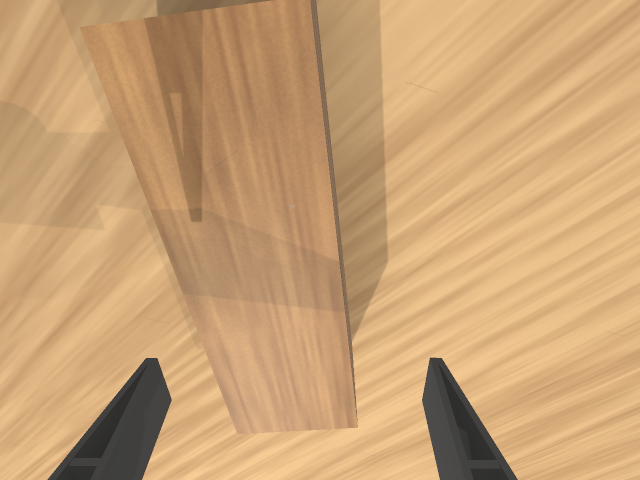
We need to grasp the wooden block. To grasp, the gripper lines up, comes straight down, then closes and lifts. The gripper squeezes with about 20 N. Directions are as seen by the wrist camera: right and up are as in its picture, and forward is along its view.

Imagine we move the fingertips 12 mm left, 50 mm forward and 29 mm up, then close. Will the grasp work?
Yes.
